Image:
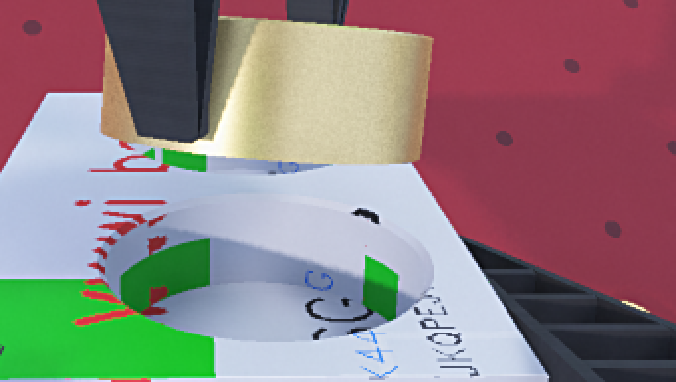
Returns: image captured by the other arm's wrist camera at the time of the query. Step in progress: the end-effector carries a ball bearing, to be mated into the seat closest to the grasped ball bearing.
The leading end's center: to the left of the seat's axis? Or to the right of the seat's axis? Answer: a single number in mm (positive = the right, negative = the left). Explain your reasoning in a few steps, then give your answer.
Leading end at (258, 141), seat at (264, 254)
Gap along the axis ≈ 14.7 mm
Pushed straight in, it lands at (256, 245)
Its miss has a component of 7.5 px to the left
Scale that way ≈ 7.56 px/mm
Offset = 7.5 / 7.56 = 1.0 mm
=> -1.0
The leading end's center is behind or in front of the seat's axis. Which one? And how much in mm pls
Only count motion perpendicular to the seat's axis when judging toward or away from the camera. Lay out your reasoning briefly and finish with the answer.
Leading end at (258, 141), seat at (264, 254)
Gap along the axis ≈ 14.7 mm
Pushed straight in, it lands at (256, 245)
Its miss has a component of 9.2 px away from the viewer
Scale that way ≈ 3.26 px/mm
Offset = 9.2 / 3.26 = 2.8 mm
=> 2.8 mm behind
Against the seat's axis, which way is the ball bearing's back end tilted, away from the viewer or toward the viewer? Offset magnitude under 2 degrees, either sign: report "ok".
away
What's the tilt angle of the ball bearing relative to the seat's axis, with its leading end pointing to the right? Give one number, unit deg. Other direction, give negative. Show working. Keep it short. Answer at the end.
Leading end at (258, 141)
10 mm back along its center line: (265, 63)
If it were straight, that would be at (260, 65)
The difference has a component of 5.1 px to the right
At about 7.95 px/mm, that's 5.1 / 7.95 = 0.6 mm
Its back end leans asin(0.6 / 10) = 3° that way, so its leading end points to the left
=> -3
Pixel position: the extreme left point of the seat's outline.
(106, 250)
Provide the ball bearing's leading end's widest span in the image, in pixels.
320
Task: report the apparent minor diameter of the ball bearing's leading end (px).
31
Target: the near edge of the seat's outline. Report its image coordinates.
(263, 337)
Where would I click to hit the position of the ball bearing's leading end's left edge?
(102, 128)
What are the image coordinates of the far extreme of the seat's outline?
(264, 195)
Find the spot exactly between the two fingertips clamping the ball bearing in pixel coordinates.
(254, 83)
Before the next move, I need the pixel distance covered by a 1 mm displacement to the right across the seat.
7.7
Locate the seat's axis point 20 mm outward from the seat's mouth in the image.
(267, 108)
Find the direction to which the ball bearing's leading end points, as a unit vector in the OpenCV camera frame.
[-0.08, 0.99, 0.12]
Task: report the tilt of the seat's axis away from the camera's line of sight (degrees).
64
